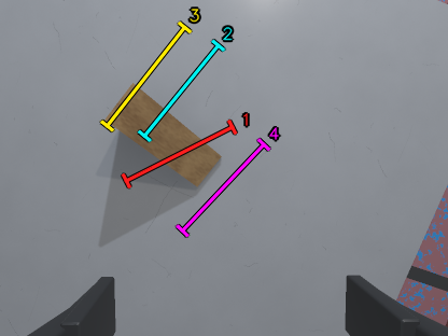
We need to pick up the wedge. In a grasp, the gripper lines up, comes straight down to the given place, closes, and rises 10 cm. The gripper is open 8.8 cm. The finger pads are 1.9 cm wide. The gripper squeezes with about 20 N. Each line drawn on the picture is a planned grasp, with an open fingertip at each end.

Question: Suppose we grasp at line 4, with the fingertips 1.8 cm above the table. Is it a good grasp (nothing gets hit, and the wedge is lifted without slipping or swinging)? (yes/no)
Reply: no
